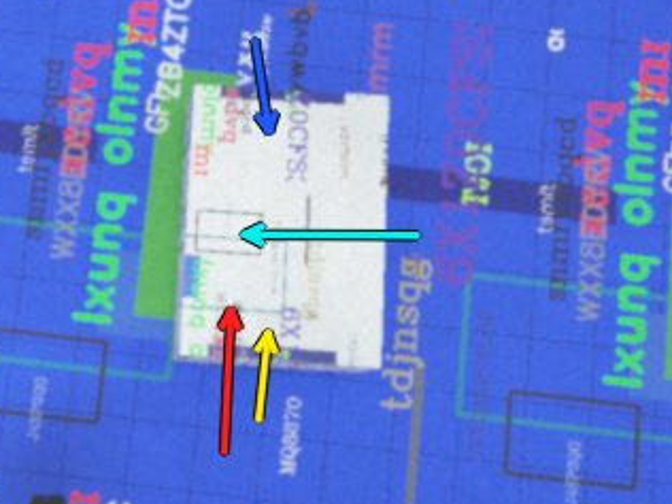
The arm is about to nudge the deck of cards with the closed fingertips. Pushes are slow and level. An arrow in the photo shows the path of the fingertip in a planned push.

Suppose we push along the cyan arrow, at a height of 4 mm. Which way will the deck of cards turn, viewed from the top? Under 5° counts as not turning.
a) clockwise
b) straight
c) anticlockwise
b
